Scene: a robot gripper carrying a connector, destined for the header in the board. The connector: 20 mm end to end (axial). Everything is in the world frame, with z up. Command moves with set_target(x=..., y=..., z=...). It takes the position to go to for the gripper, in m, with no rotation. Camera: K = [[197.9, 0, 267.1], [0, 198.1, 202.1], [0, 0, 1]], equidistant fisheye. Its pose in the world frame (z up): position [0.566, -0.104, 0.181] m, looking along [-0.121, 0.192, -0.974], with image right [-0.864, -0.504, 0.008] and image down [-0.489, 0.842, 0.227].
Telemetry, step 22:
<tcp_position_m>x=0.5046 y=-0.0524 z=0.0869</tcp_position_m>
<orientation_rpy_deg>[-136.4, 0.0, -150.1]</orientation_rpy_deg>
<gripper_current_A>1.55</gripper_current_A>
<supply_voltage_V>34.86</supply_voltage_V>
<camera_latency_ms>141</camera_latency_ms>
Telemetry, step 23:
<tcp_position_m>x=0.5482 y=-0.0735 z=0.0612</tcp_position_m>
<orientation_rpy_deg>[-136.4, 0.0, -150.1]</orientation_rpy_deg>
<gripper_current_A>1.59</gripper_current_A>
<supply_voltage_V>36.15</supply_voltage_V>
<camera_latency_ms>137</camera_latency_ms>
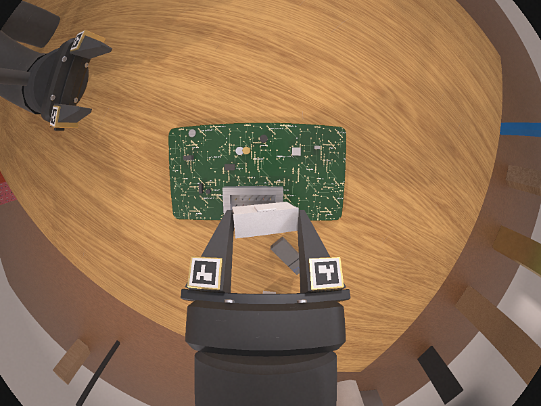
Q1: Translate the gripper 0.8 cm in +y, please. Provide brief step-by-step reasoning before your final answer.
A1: Now at x=0.5482 y=-0.0735 z=0.0612
Move by x=0.0000 y=0.0080 z=0.0000
x: 0.5482 + 0.0000 = 0.5482
y: -0.0735 + 0.0080 = -0.0655
z: 0.0612 + 0.0000 = 0.0612
So: set_target(x=0.5482, y=-0.0655, z=0.0612)

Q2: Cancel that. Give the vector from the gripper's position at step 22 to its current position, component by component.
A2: x=0.0436 y=-0.0211 z=-0.0257

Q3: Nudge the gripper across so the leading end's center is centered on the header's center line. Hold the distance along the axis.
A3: set_target(x=0.5549, y=-0.0699, z=0.0612)
